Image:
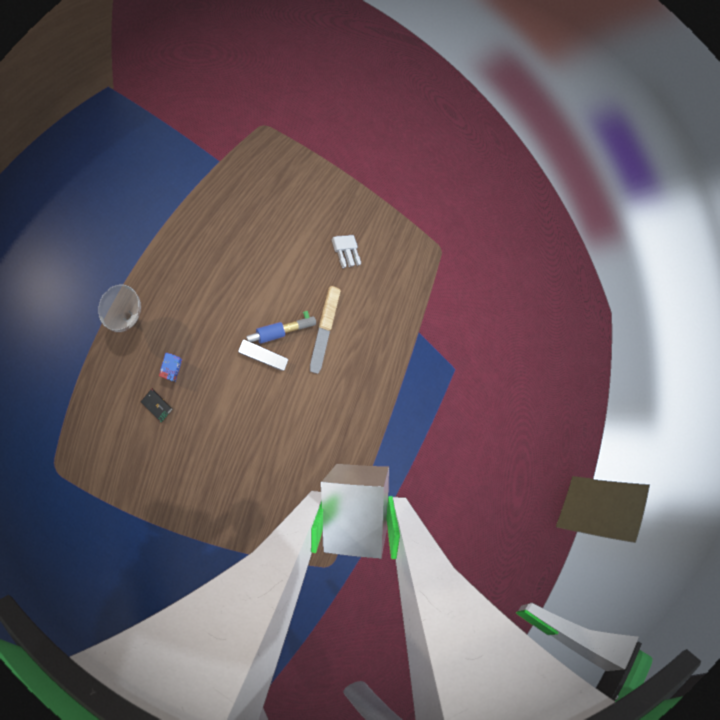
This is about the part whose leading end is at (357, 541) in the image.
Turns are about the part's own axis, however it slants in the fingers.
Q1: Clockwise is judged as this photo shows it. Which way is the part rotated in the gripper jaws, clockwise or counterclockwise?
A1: Clockwise
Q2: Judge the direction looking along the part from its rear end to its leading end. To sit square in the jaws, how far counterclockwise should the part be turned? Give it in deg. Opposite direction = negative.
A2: 8.5
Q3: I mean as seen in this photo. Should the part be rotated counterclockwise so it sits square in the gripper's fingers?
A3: Yes
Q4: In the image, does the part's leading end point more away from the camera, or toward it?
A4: Away
